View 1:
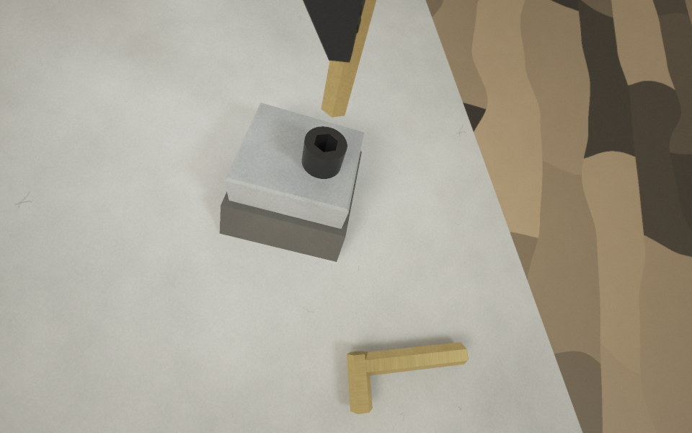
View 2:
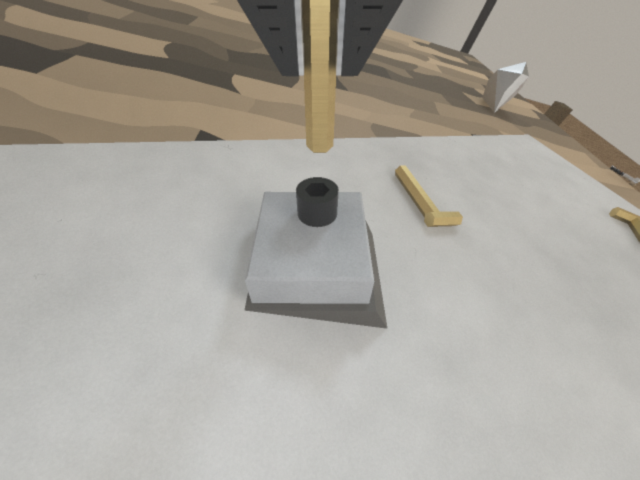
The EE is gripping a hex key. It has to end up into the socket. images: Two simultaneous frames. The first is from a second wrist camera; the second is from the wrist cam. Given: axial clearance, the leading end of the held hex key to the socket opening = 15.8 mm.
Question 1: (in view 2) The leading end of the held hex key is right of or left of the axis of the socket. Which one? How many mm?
Right, 1 mm
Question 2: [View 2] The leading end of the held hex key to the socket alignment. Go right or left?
Left
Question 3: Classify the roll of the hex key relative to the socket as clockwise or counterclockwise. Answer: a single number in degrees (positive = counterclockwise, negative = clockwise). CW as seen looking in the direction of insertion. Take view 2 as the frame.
0
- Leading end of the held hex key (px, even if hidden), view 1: (333, 108)
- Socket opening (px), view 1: (326, 142)
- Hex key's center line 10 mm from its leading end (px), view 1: (340, 80)
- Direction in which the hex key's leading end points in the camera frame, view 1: [-0.21, 0.47, 0.86]
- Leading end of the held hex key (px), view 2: (319, 147)
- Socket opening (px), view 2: (317, 189)
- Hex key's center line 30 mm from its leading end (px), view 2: (320, 27)
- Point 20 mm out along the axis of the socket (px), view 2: (316, 134)
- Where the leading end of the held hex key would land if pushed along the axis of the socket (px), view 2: (319, 189)
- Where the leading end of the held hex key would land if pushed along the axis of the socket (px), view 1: (325, 144)
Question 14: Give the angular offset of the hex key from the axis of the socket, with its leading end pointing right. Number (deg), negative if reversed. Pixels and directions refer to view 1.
0
